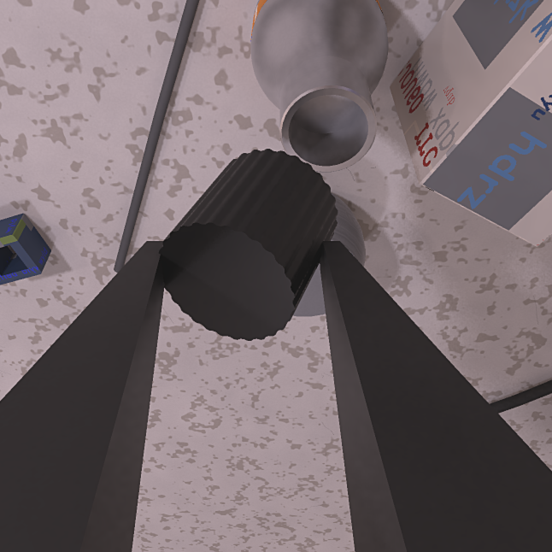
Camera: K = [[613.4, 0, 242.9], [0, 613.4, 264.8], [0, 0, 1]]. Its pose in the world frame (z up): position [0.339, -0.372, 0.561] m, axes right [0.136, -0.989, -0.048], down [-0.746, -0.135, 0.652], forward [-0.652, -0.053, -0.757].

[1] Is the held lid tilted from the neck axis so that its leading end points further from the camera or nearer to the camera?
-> Further

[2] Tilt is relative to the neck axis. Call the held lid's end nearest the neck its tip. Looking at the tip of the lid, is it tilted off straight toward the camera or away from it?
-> Away

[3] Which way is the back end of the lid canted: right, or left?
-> It's canted left.

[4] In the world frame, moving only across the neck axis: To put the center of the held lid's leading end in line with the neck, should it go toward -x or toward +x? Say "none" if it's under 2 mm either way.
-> +x

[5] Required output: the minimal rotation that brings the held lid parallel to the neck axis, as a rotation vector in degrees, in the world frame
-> [20, 2, 0]

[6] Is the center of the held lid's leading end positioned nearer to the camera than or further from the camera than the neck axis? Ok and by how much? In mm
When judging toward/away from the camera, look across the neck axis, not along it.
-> 3.4 mm further

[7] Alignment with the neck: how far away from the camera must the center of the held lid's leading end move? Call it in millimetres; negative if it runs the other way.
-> -3.4

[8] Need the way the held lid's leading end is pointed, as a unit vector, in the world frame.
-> [0.03, -0.34, -0.94]

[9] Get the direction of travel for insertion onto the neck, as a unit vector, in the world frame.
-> [0.00, 0.00, -1.00]

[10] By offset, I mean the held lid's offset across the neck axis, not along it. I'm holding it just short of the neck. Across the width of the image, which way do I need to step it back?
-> To the right.

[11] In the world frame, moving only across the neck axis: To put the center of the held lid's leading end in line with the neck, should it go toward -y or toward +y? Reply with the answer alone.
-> -y
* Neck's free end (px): (328,131)
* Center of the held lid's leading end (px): (276,206)
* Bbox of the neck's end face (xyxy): [281, 88, 375, 171]
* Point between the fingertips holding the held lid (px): (243,251)
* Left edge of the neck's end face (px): (281,135)
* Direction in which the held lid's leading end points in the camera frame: [0.38, -0.59, 0.71]
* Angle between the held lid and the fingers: 23°

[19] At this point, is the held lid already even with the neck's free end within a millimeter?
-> No
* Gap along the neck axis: 24.5 mm
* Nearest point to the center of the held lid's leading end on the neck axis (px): (334,189)
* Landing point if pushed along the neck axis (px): (276,147)
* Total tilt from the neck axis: 20°
